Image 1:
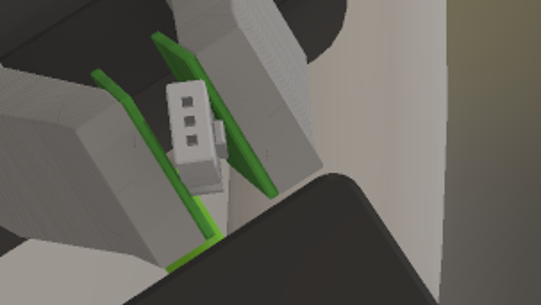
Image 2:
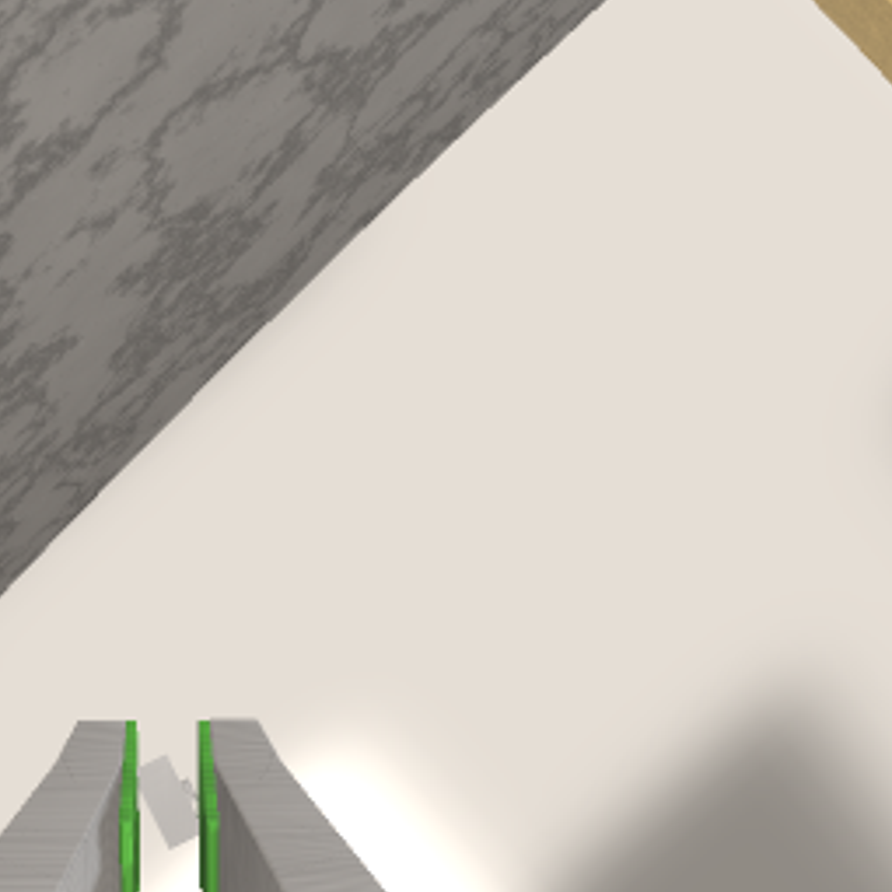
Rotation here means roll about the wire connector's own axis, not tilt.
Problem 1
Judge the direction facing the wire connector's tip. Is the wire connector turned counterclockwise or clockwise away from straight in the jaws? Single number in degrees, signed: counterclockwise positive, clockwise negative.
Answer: -25

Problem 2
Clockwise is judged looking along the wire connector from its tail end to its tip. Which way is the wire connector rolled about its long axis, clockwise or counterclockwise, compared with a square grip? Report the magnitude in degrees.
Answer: 25 deg counterclockwise
